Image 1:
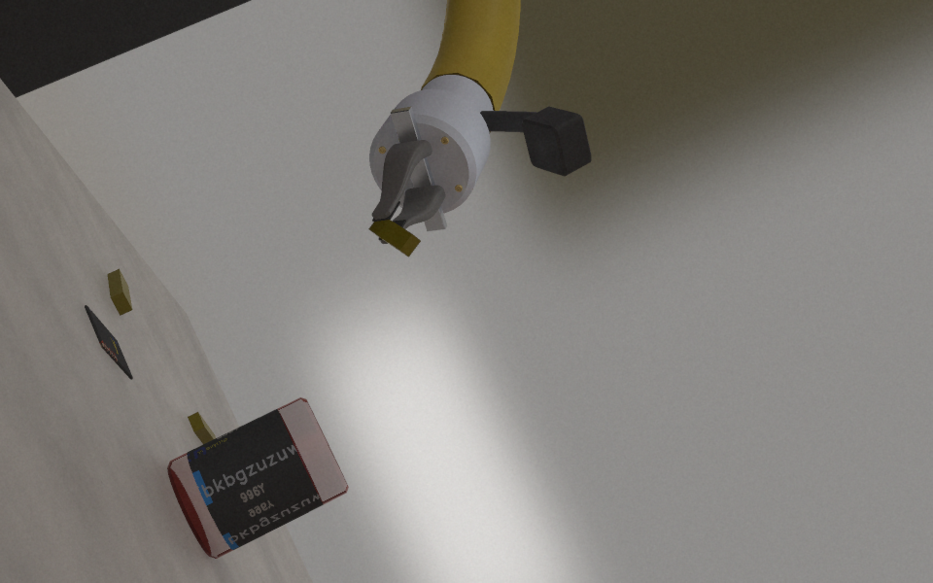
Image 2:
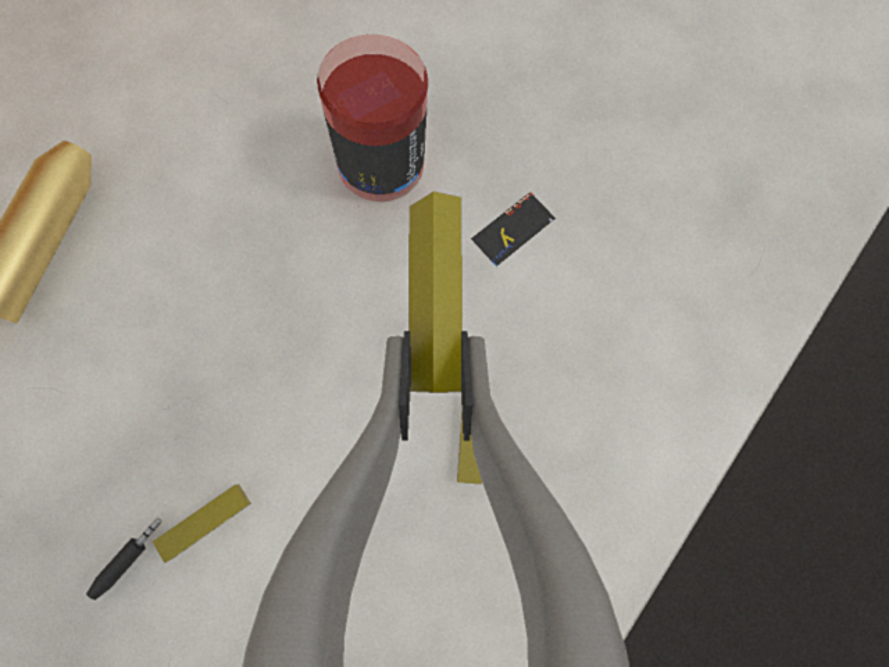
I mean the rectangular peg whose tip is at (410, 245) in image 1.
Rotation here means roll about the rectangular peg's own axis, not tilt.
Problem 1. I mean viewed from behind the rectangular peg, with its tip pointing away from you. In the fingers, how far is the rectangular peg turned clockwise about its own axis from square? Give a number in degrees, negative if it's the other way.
30.4
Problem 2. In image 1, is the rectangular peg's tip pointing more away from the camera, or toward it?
toward
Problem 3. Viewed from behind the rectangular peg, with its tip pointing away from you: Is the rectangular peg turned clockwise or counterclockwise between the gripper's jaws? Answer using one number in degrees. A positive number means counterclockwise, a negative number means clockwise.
-30.4
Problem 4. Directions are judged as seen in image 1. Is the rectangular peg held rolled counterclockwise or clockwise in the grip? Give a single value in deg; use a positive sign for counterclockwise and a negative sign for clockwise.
30.4
